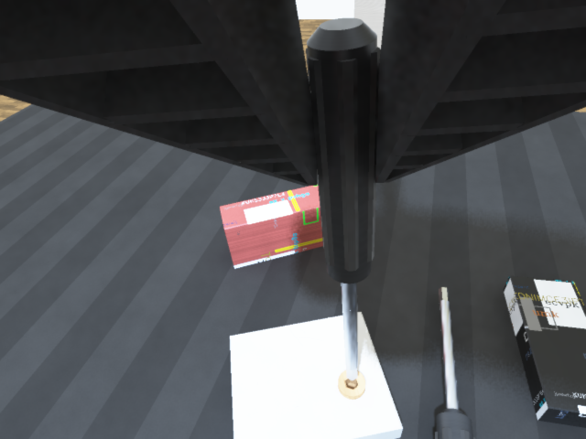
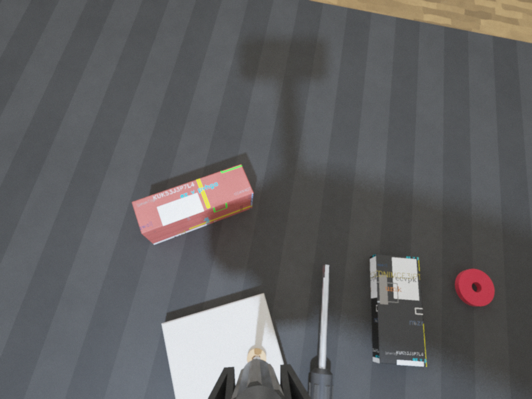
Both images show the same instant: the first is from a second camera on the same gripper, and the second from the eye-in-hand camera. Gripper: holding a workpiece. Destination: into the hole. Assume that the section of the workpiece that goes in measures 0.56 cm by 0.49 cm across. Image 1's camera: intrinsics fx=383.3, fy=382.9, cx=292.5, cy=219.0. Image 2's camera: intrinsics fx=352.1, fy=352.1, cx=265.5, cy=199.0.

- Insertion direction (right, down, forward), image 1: [0.08, 0.75, 0.65]
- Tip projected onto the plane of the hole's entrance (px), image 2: (256, 359)
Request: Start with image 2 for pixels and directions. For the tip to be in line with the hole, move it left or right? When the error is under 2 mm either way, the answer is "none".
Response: none
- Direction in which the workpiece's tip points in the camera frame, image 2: [-0.03, 0.33, 0.94]
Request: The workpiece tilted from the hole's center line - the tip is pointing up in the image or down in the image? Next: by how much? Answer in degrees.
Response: 0.0°
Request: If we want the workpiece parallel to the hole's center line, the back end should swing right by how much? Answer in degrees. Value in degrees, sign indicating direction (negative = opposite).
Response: 2.2
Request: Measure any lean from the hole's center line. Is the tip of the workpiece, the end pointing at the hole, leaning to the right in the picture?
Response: Yes
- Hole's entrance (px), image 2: (256, 359)
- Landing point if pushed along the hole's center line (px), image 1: (351, 382)
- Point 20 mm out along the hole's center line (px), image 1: (352, 360)
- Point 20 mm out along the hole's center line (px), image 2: (257, 362)
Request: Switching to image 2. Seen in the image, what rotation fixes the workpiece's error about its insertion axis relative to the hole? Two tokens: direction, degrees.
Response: anticlockwise 14.1
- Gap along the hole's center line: 6.7 mm
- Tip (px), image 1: (352, 375)
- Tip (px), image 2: (257, 360)
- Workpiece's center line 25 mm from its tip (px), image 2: (257, 364)
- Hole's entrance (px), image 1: (351, 382)
